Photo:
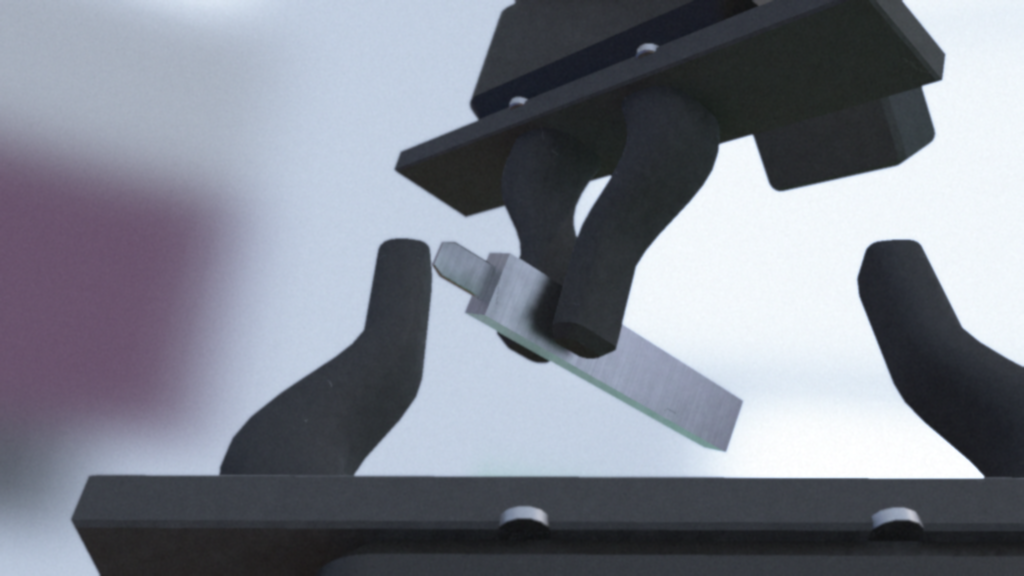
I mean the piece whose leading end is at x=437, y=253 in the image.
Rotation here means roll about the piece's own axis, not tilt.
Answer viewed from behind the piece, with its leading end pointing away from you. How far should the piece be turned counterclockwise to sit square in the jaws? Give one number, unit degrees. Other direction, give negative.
-10
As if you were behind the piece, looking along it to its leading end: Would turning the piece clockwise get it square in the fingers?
yes
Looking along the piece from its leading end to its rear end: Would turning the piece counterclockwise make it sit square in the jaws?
yes
